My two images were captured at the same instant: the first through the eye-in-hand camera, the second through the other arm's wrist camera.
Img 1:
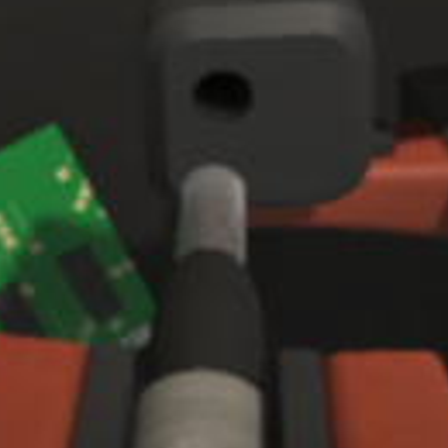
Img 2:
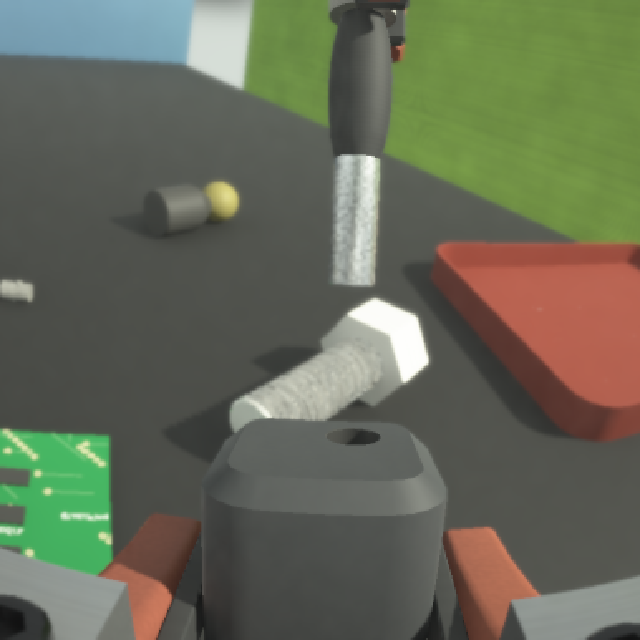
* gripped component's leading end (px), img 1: (213,190)
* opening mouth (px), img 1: (222,97)
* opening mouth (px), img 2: (352,436)
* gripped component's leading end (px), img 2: (350,284)
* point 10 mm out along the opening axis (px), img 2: (357,345)
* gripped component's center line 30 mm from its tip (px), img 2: (362,17)
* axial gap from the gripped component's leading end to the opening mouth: 16.2 mm
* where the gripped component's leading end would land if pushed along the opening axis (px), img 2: (343,433)
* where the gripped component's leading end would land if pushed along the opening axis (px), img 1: (211,106)
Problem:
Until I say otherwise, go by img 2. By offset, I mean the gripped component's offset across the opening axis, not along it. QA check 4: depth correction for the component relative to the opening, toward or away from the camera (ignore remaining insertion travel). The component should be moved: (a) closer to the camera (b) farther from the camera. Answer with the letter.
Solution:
a
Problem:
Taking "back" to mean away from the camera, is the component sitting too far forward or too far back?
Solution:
too far back
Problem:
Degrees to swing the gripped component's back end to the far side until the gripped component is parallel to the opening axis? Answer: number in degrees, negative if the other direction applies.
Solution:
-2
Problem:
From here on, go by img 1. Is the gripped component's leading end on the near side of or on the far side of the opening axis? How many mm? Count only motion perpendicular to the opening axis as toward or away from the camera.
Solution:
far side, 0.9 mm
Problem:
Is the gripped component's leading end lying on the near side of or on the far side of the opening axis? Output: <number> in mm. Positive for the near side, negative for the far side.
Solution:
-0.9
